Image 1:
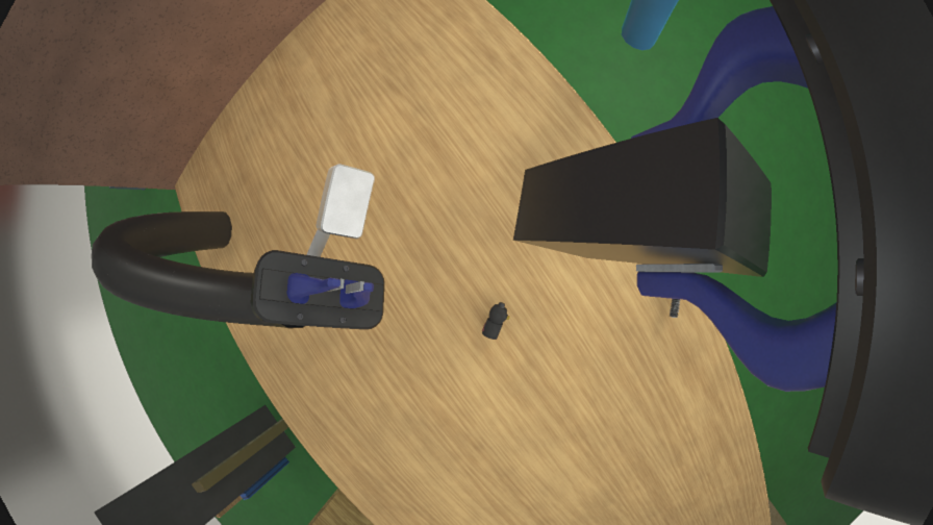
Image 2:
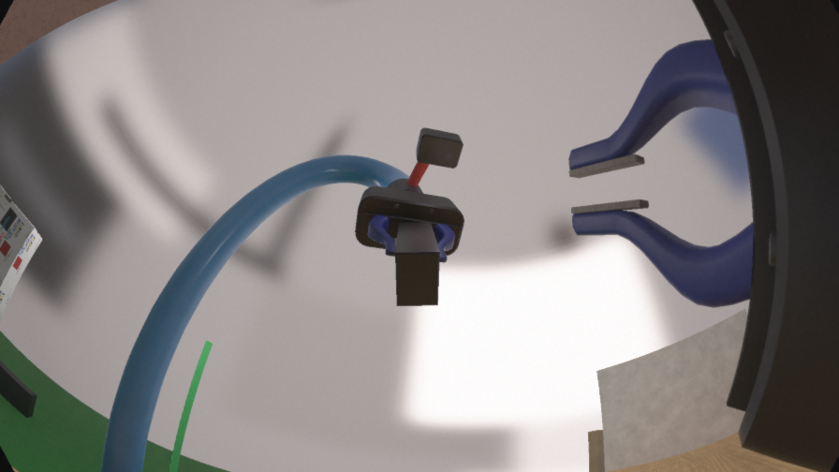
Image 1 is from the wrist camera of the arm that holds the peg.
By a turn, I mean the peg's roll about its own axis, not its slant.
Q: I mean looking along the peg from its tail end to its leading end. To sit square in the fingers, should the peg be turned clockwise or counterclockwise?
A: counterclockwise
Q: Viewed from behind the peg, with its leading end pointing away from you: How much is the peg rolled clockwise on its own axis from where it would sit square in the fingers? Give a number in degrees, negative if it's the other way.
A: +9.9
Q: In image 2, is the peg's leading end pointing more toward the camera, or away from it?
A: toward
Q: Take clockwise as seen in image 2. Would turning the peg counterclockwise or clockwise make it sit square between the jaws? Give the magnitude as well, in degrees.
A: 9.9 deg clockwise
